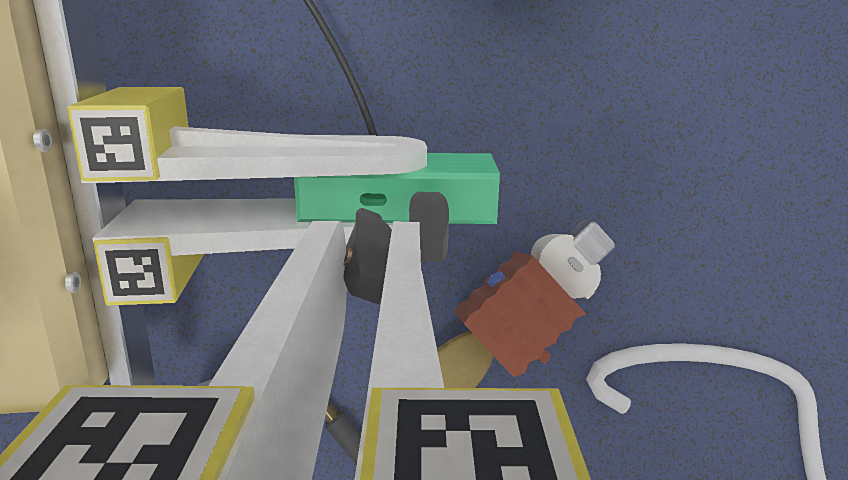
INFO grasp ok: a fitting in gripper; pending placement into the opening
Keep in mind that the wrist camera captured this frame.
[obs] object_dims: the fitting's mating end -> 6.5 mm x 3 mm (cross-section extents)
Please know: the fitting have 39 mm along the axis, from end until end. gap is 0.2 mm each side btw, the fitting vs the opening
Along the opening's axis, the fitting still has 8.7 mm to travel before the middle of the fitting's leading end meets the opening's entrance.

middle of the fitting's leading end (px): (369, 216)
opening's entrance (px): (373, 199)
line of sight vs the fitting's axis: 19°
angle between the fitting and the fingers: 5°
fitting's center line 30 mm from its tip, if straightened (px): (356, 268)
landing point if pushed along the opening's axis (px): (371, 204)
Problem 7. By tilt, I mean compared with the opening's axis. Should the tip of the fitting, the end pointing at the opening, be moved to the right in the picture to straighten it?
Yes
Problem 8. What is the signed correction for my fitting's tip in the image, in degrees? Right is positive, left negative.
5°
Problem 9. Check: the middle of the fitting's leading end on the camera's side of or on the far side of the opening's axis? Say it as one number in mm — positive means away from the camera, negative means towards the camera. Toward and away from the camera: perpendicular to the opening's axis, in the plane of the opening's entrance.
1.4
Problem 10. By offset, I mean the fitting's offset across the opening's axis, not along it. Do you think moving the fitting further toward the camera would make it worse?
No
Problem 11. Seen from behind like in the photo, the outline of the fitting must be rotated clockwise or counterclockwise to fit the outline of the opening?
counterclockwise
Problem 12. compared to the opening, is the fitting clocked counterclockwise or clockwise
clockwise
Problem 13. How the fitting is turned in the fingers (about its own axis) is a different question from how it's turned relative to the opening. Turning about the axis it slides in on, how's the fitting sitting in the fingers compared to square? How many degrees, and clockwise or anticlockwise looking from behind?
23 degrees clockwise
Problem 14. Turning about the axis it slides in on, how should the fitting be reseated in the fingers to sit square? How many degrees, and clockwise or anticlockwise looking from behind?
23 degrees anticlockwise
